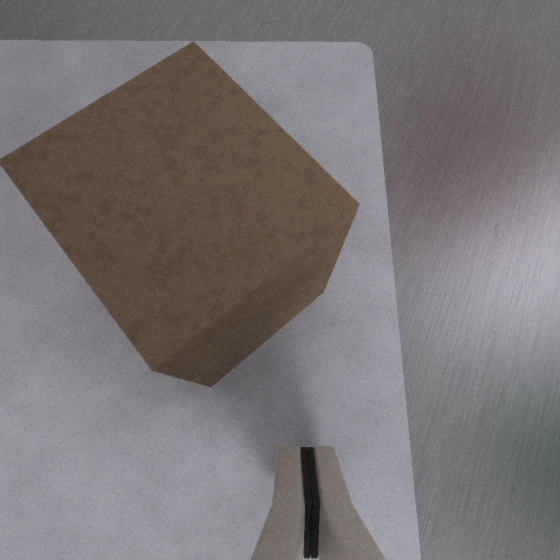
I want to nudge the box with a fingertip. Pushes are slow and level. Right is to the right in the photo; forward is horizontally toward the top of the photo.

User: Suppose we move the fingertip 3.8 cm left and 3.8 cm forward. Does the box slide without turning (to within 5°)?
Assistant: No

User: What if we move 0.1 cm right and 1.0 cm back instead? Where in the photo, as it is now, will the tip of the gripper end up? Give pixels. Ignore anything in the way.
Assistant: (311, 506)

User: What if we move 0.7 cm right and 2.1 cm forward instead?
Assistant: (323, 407)

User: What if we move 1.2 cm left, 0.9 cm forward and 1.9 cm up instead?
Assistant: (269, 447)

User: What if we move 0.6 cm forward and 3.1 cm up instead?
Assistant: (313, 464)

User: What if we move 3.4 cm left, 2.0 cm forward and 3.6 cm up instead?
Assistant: (185, 411)
